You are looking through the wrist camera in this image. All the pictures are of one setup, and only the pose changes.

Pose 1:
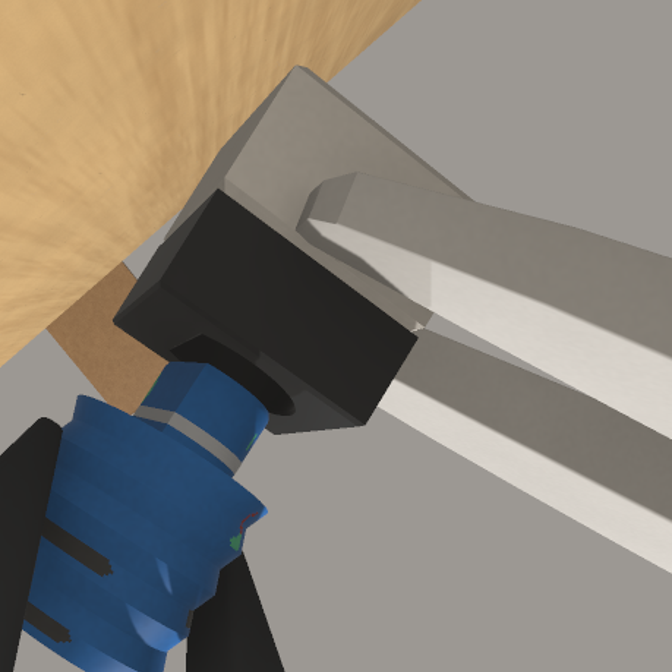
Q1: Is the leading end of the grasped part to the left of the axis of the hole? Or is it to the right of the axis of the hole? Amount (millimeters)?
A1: 0.2 mm left
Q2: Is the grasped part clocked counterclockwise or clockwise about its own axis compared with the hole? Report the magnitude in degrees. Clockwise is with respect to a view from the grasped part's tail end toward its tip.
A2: 9° clockwise
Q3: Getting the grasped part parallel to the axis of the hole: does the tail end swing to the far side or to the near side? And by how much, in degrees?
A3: 3° to the near side
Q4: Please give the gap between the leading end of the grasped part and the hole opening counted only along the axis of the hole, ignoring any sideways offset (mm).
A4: 0.5

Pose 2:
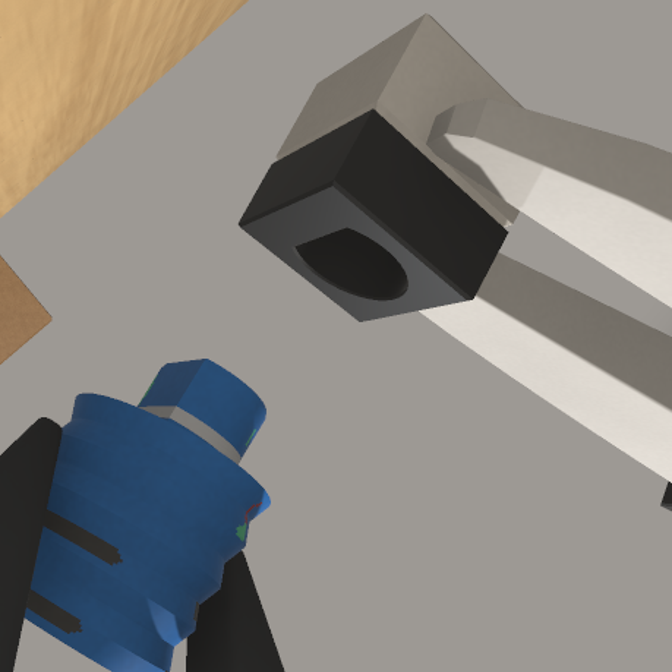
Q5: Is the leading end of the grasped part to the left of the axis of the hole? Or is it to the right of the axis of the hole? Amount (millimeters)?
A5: 6.9 mm left
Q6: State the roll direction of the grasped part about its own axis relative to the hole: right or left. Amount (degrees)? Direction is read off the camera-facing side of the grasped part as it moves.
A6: 0°
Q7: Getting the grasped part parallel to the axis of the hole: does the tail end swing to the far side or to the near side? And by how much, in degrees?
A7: 1° to the near side
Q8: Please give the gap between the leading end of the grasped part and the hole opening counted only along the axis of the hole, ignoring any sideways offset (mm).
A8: 25.9

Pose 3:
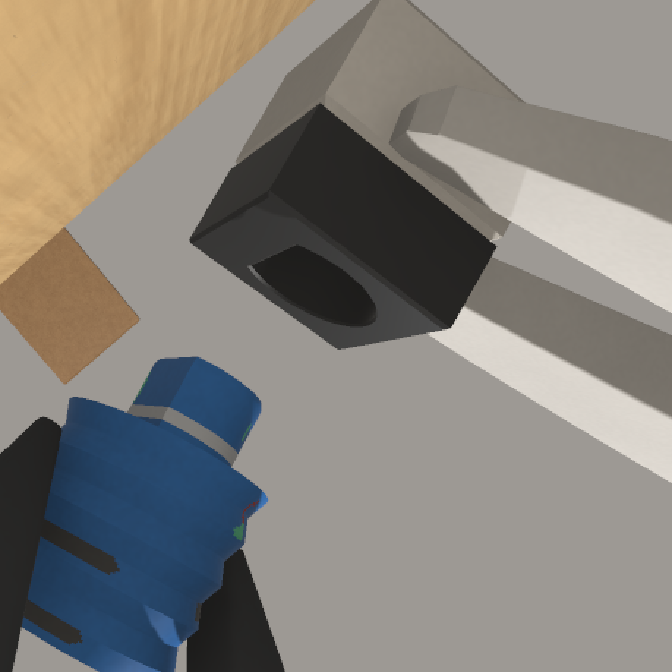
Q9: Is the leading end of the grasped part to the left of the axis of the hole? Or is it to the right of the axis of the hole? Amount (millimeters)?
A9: 4.4 mm left
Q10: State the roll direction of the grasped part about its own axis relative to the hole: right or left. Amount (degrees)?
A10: 5° right
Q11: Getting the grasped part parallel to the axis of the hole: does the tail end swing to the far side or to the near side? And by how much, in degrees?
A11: 2° to the near side
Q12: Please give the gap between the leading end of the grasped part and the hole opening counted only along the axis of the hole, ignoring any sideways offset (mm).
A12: 14.1

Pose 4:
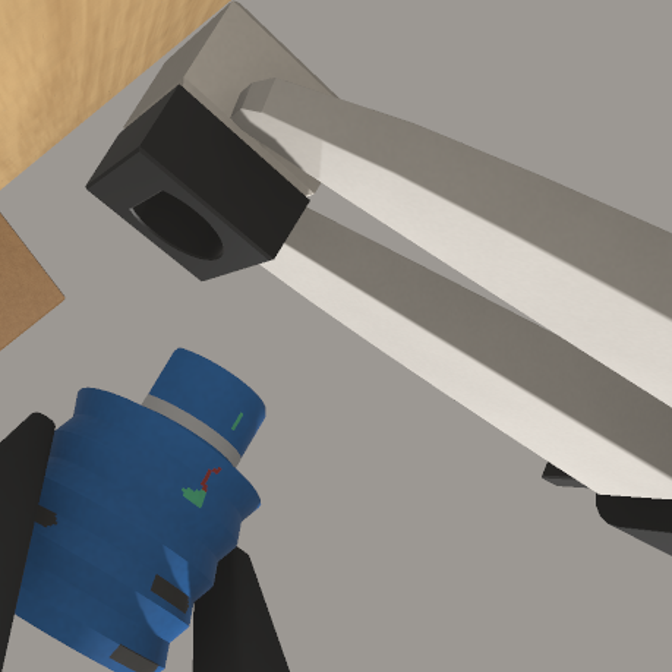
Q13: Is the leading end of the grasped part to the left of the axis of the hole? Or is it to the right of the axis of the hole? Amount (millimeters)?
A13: 13.8 mm right
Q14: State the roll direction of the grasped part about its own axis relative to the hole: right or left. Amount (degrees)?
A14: 30° left
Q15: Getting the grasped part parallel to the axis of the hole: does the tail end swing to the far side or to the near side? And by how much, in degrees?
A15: 0°
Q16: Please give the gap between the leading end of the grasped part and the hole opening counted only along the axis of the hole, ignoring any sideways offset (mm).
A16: 24.0

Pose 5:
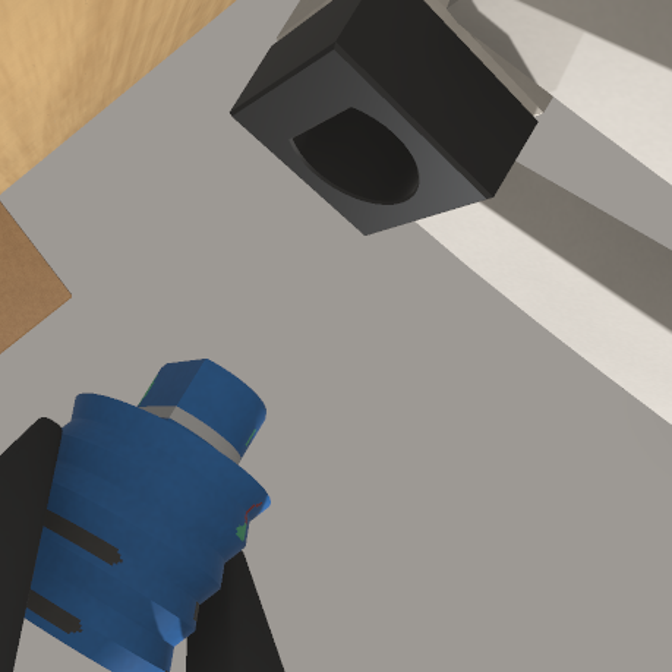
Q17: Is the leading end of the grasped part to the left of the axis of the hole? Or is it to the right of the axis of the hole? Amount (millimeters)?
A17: 0.0 mm
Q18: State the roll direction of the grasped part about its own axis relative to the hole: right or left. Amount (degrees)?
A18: 0°
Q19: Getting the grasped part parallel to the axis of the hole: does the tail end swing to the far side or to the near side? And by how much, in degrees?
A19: 0°
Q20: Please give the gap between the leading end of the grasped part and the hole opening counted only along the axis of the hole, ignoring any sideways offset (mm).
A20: 29.3

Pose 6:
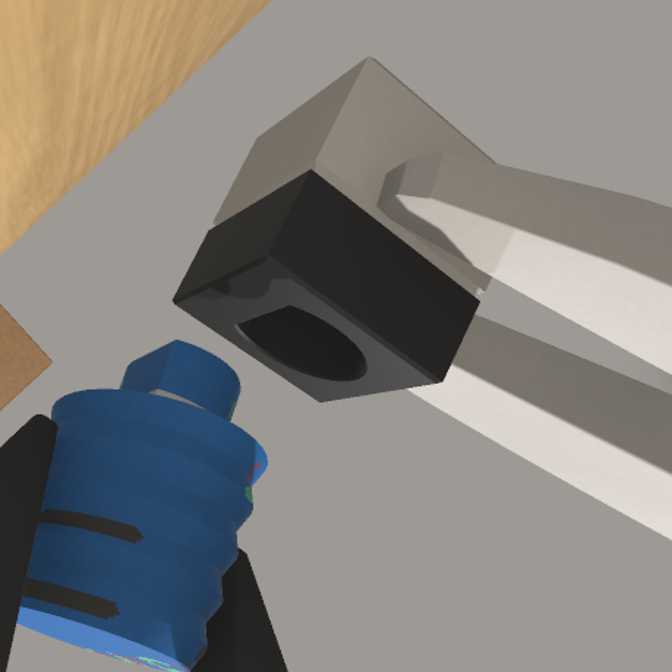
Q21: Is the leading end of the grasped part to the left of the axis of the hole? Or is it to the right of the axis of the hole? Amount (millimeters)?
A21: 9.8 mm left
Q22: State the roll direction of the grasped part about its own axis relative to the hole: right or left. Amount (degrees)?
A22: 2° right
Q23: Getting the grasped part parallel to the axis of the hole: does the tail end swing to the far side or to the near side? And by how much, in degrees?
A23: 4° to the far side
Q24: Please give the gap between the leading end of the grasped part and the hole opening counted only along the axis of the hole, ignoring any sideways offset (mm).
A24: 7.9

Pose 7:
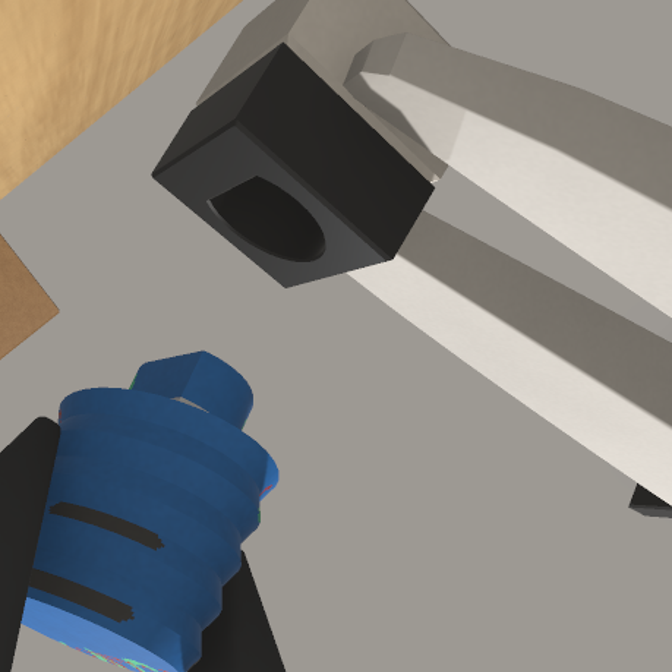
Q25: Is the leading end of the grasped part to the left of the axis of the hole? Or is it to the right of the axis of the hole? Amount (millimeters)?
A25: 2.9 mm right
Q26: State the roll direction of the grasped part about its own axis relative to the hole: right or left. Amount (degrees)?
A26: 9° right
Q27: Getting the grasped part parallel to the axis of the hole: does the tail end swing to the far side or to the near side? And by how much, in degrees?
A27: 9° to the far side
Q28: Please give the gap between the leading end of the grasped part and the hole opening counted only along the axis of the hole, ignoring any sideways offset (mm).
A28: 20.8

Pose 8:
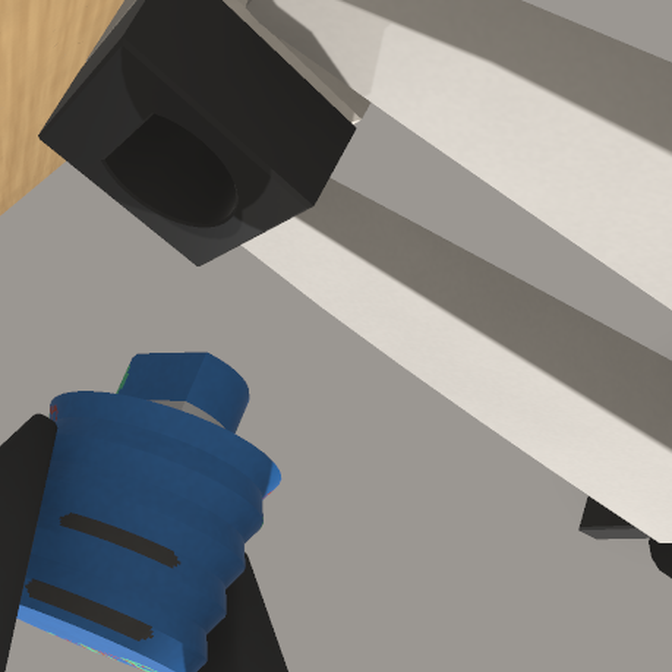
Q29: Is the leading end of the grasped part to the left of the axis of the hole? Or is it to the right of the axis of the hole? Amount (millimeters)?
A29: 12.6 mm right
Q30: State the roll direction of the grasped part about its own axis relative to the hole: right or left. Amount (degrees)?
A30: 18° right
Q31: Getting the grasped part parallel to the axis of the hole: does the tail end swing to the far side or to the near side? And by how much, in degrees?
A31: 0°
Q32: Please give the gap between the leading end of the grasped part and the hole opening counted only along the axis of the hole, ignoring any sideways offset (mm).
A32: 13.1
